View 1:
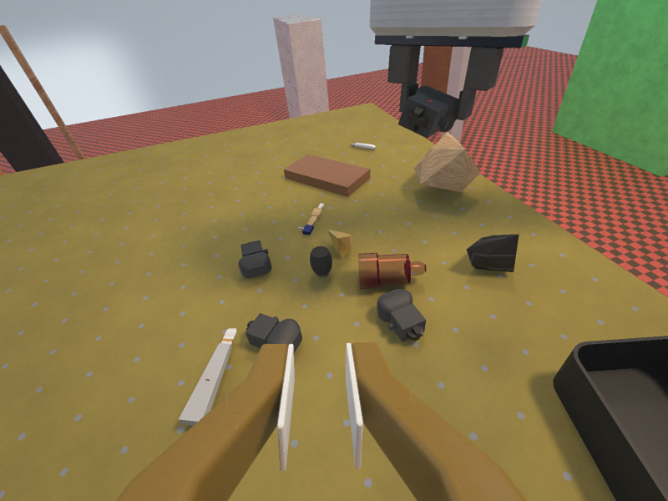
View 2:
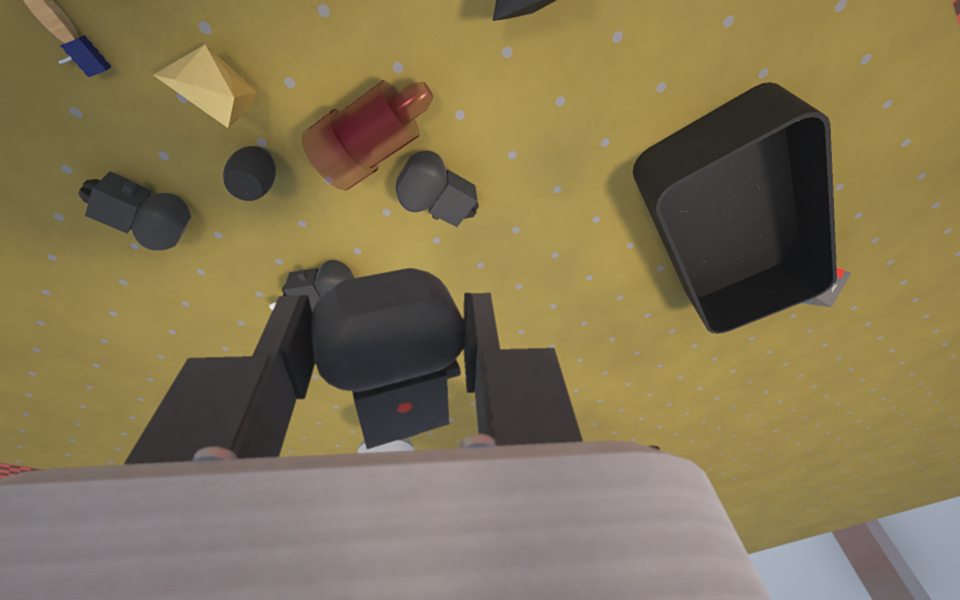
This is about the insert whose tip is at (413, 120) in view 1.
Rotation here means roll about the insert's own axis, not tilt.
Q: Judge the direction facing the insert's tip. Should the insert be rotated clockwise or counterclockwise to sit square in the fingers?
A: Counterclockwise
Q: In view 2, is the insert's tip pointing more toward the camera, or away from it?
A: Away
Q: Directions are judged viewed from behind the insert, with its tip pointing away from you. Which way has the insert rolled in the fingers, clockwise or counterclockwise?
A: Counterclockwise
